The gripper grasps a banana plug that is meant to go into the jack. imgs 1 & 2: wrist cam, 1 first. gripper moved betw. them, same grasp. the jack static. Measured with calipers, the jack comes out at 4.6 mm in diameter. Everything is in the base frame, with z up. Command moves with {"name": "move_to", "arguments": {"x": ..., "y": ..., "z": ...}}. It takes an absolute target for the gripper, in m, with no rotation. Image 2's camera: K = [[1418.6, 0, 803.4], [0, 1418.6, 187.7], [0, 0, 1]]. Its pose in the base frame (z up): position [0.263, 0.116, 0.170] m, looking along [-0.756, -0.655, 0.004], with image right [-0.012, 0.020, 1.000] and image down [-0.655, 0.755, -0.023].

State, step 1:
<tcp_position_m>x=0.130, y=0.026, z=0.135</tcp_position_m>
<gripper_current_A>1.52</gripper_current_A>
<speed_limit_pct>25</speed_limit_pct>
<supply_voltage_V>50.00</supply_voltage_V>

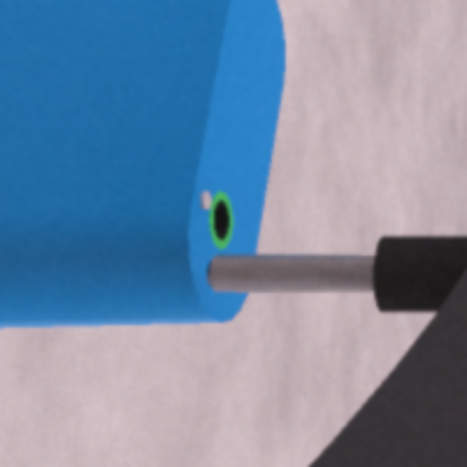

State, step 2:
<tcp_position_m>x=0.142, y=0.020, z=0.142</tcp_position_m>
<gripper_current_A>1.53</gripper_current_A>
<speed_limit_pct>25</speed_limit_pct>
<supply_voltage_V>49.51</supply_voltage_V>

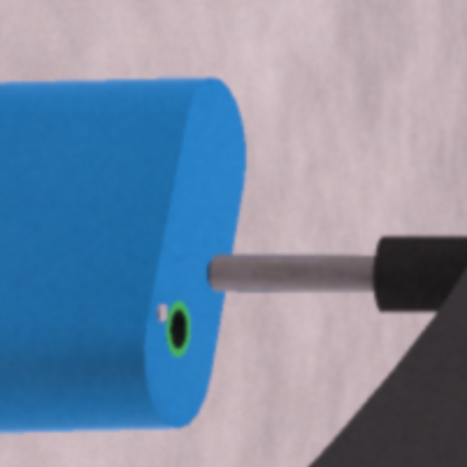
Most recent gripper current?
1.53 A
